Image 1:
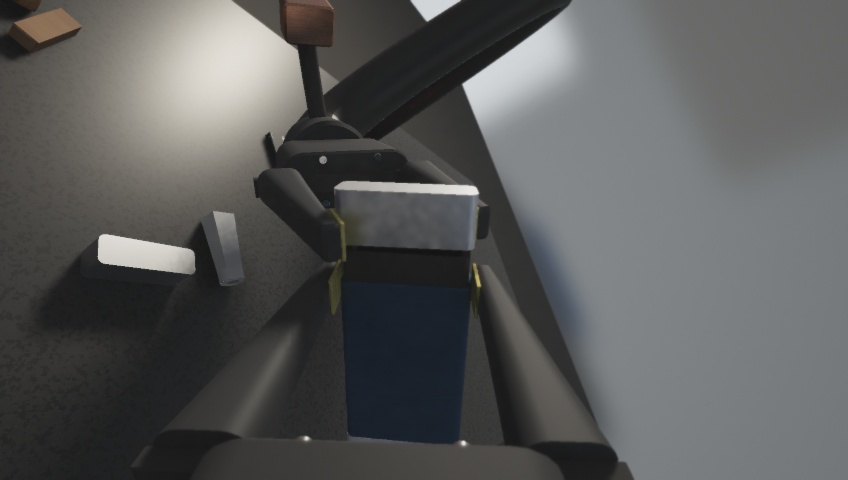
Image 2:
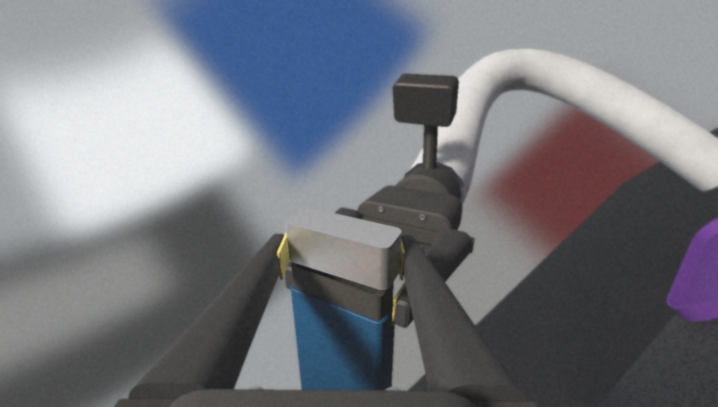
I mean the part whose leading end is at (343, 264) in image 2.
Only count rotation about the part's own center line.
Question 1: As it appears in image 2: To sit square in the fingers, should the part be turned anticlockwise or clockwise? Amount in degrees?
anticlockwise, 27°
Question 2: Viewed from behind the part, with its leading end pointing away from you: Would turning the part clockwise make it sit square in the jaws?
no
